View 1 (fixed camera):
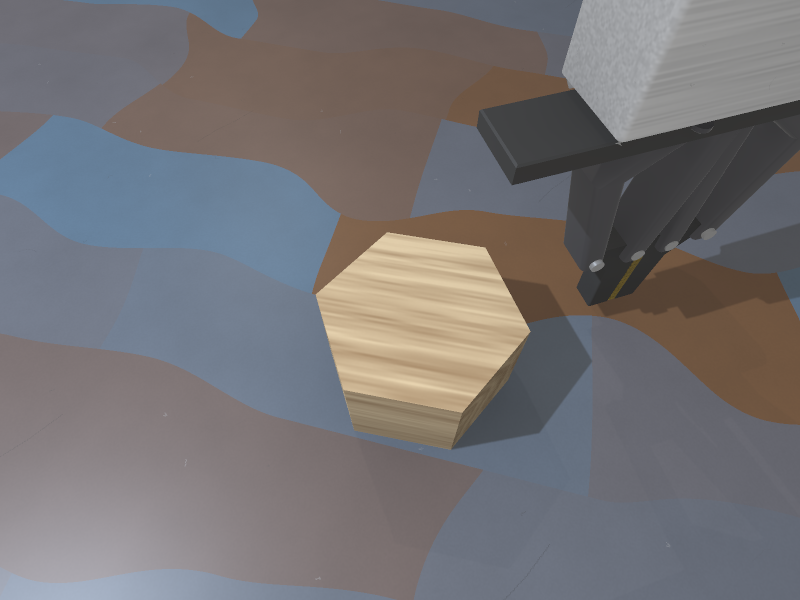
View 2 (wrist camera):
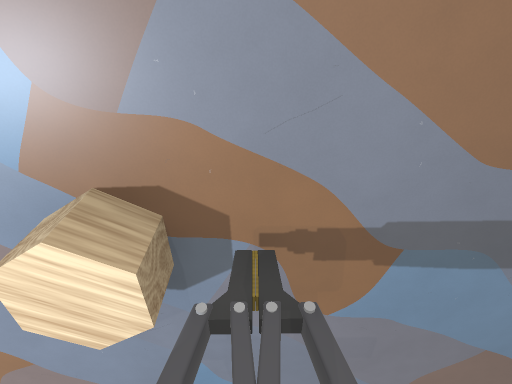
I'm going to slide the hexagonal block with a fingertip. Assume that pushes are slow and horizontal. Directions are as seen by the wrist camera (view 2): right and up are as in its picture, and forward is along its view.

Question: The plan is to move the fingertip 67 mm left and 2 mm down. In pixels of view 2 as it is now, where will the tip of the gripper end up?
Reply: (126, 261)

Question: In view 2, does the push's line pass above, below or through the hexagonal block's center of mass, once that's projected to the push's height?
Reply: Through it

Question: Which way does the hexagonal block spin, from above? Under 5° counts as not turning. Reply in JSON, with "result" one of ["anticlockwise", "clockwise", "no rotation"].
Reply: {"result": "no rotation"}
